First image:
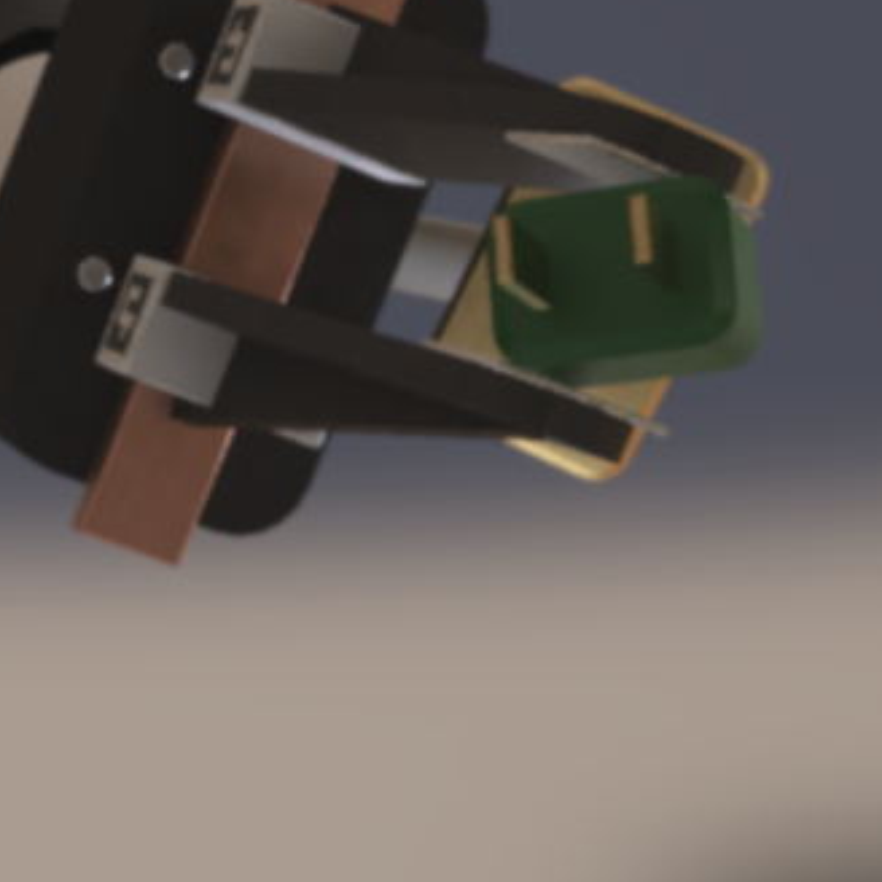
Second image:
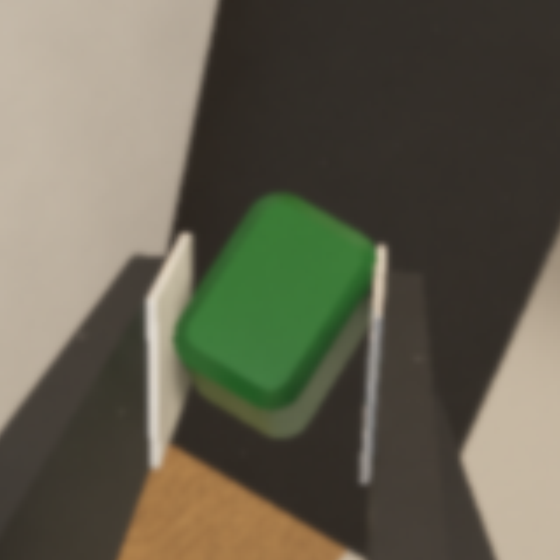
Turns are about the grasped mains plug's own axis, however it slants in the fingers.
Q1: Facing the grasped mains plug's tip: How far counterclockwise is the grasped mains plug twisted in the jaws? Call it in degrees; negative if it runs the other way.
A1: +27
